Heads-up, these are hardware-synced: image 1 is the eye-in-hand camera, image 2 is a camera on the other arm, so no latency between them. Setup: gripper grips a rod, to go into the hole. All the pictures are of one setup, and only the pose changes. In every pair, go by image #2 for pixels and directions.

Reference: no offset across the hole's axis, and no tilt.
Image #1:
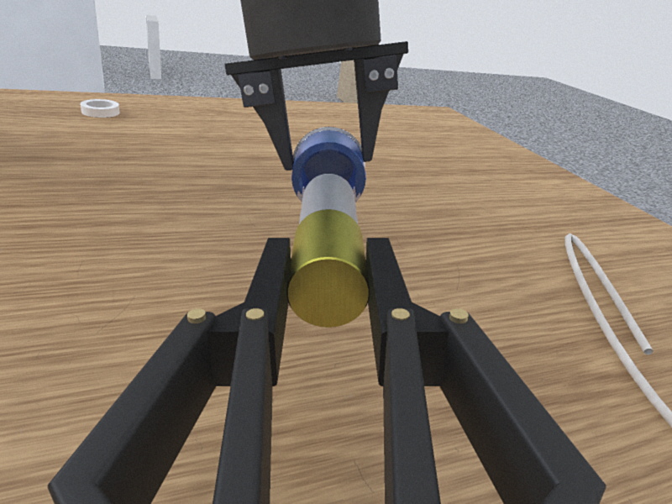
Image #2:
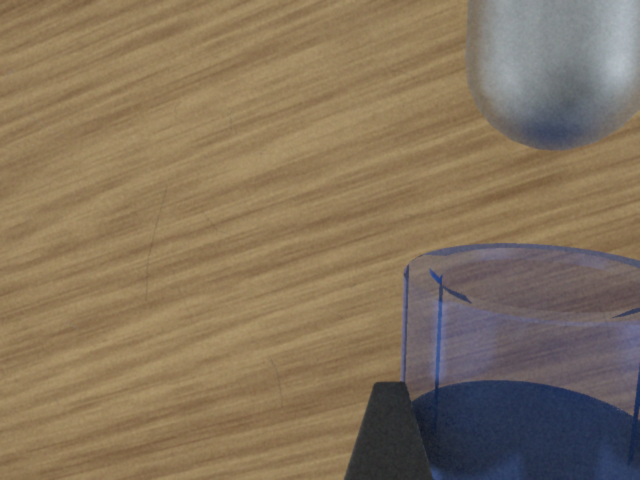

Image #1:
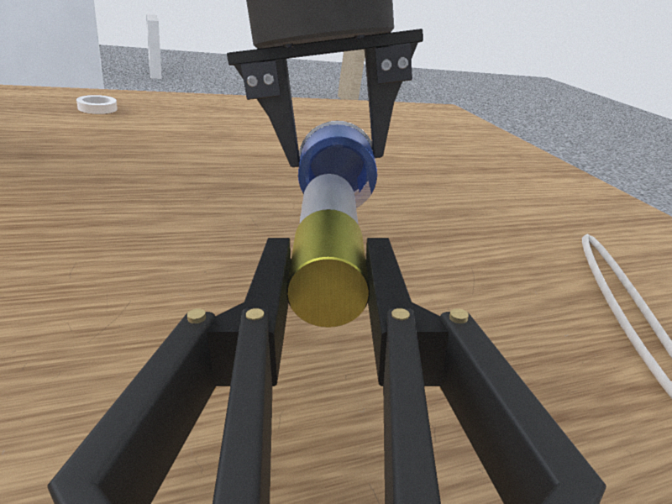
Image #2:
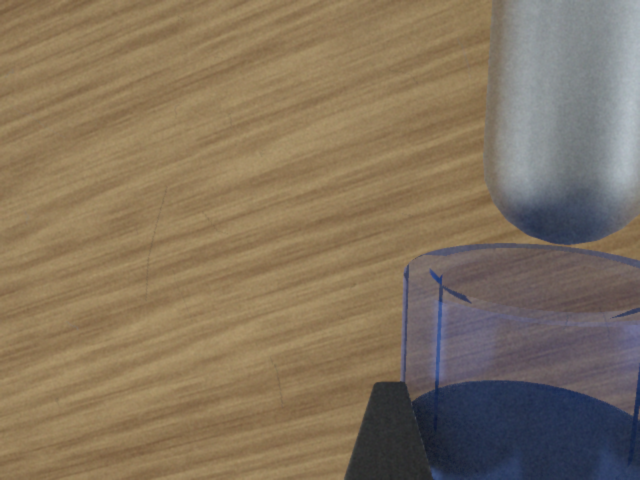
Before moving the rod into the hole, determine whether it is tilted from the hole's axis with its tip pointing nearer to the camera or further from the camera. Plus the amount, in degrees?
0.0°
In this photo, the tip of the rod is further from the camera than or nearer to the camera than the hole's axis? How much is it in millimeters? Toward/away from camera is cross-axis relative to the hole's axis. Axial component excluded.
further, 7.6 mm
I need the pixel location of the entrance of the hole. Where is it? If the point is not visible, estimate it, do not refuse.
x=541, y=274
